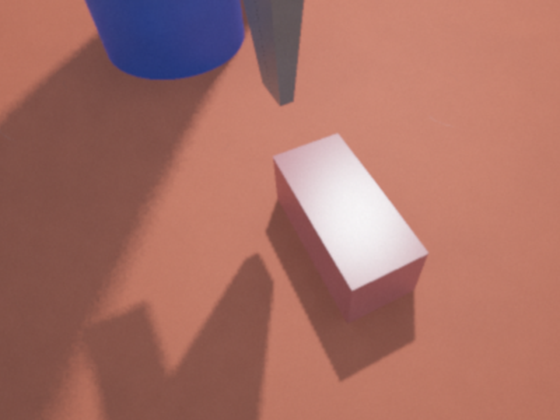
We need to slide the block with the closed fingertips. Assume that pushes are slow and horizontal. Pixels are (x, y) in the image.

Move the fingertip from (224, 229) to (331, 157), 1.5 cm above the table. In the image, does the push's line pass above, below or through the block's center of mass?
Above it

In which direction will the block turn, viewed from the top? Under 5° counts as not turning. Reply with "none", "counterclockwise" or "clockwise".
clockwise
